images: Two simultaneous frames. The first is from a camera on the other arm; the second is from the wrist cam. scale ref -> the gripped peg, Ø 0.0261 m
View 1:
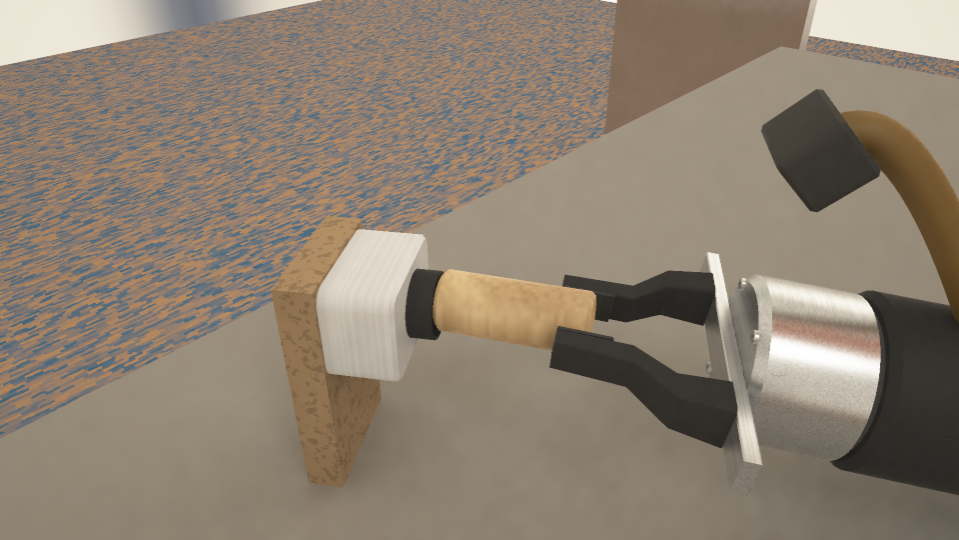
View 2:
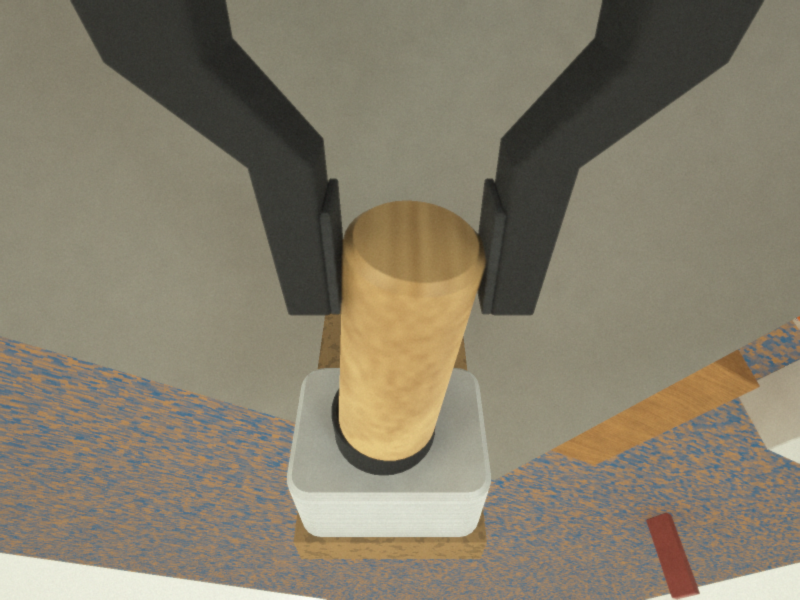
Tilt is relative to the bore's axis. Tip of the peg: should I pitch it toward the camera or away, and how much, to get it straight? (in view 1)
Toward, 5°

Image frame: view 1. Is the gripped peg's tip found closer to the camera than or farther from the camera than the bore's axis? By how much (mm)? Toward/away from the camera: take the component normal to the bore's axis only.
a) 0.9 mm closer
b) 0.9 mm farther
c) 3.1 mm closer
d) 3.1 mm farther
c

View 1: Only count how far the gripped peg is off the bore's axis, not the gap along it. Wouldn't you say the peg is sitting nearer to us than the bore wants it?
Yes

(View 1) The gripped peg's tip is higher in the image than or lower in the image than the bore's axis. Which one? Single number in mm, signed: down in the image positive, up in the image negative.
-2.7
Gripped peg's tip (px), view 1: (441, 299)
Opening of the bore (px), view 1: (439, 305)
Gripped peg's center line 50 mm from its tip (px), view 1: (559, 318)
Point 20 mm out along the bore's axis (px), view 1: (486, 310)
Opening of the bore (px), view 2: (384, 407)
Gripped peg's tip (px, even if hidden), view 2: (386, 417)
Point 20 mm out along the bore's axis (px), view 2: (382, 365)
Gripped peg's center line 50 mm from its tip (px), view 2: (408, 289)
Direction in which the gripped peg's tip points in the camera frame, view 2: [-0.10, 0.68, 0.72]
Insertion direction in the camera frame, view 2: [0.00, 0.69, 0.73]
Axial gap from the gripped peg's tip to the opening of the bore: 1.3 mm
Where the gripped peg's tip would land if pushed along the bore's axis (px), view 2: (387, 420)
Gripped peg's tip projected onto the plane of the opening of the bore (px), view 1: (438, 299)

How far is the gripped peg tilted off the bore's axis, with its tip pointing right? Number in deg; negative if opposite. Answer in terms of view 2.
-6

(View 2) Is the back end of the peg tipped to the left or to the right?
right
